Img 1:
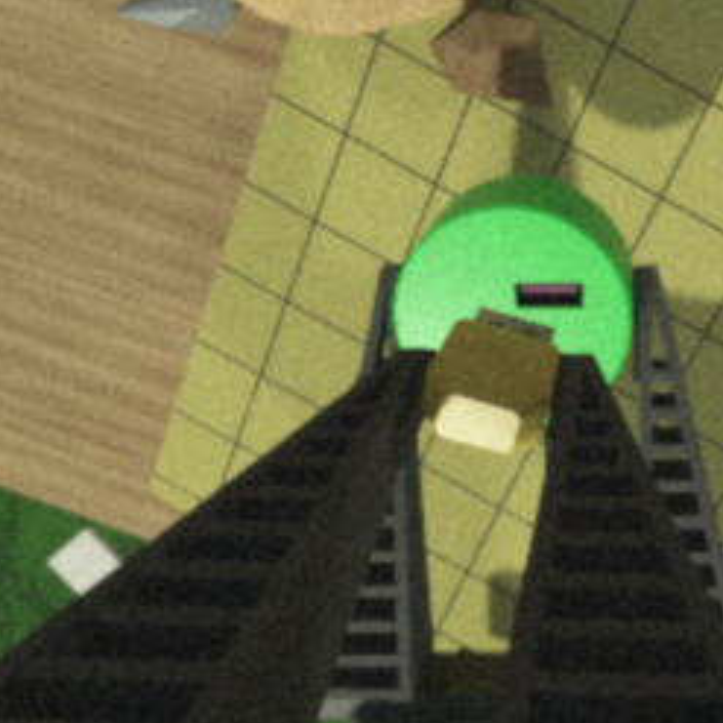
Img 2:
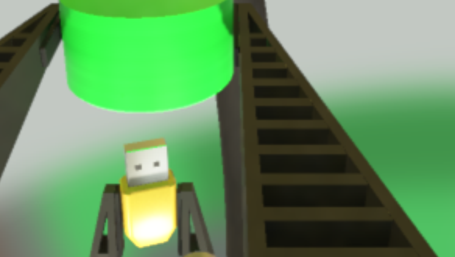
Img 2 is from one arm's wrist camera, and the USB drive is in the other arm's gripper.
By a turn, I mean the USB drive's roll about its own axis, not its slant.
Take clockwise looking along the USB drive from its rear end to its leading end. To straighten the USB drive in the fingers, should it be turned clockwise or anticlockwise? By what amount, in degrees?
Anticlockwise, 15°

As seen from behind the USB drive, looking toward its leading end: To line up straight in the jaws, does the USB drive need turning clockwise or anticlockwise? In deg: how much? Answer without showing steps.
Anticlockwise, 15°
